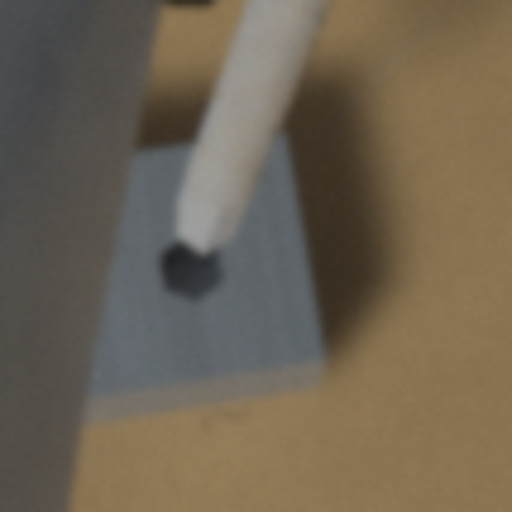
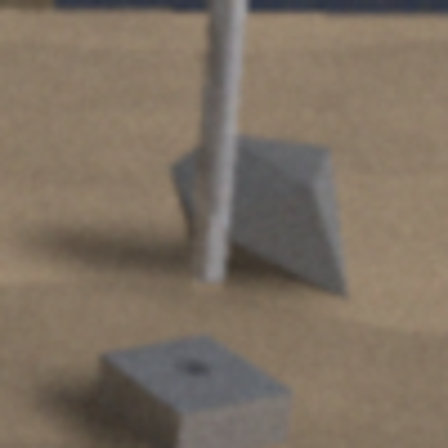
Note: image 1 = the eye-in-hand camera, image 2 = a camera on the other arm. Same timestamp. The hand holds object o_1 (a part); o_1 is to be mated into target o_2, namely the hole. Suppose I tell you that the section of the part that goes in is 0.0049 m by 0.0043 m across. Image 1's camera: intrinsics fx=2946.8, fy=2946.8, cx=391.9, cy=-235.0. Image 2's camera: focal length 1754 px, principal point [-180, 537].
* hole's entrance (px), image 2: [191, 367]
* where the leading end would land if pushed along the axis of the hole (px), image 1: [199, 277]
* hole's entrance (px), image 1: [192, 267]
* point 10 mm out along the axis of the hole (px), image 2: [201, 304]
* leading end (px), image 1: [204, 222]

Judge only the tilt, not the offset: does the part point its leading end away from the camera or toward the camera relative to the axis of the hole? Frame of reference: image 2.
toward

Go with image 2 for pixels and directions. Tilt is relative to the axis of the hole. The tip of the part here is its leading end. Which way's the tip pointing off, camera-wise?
Toward the camera.
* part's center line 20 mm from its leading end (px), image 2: [217, 138]
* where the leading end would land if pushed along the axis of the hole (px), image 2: [194, 365]

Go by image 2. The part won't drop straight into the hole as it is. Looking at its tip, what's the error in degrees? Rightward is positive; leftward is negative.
+4°
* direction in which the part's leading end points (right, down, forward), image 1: [-0.18, 0.47, 0.87]
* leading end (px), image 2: [207, 278]
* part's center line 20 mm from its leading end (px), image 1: [241, 126]

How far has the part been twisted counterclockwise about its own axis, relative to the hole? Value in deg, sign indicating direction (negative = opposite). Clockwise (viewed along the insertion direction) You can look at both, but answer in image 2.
-11

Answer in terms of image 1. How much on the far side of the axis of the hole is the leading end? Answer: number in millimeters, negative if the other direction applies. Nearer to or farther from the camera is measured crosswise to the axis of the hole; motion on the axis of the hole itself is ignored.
-0.7

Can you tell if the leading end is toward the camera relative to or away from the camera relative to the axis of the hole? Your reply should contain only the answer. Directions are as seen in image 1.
toward
